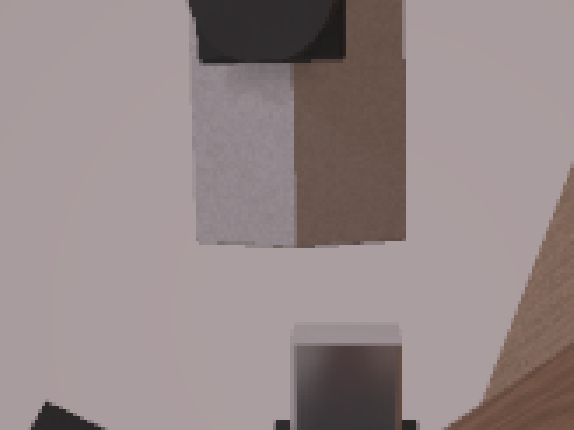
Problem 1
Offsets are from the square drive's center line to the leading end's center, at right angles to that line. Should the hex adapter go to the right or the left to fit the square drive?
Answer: It should go to the right.
